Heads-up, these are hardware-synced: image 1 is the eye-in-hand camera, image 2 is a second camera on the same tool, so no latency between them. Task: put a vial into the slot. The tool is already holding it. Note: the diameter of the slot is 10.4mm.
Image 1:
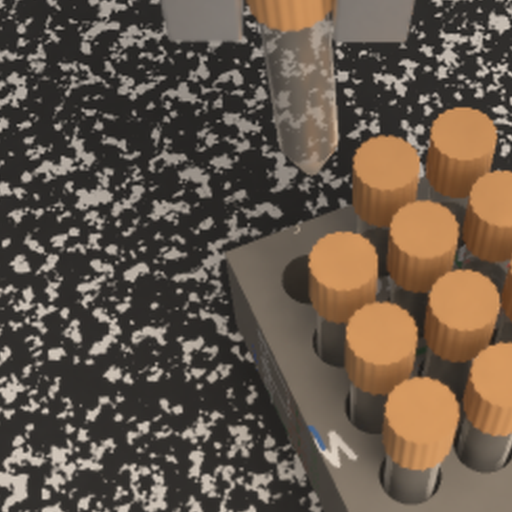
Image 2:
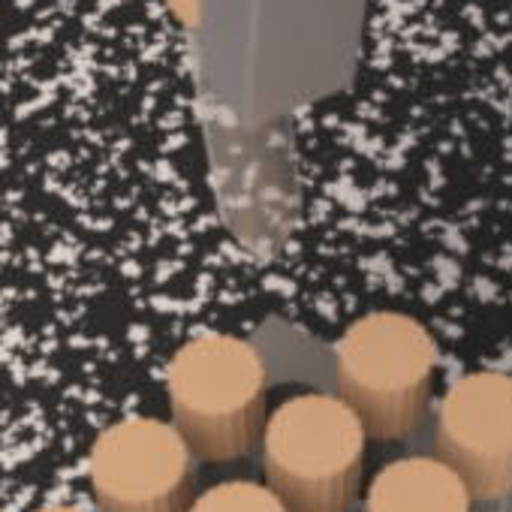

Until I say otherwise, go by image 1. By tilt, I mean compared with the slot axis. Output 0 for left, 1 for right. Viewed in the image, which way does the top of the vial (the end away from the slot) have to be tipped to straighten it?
1
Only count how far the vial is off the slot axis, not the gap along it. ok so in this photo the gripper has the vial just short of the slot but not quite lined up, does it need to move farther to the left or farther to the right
farther to the left
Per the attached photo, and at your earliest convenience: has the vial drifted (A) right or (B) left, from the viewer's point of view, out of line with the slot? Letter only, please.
A
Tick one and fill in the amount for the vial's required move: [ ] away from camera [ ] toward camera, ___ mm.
Away from camera, 3.0 mm
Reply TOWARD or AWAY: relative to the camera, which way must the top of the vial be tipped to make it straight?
AWAY
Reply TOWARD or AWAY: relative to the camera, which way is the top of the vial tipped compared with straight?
TOWARD
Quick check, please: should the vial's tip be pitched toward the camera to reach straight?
Yes
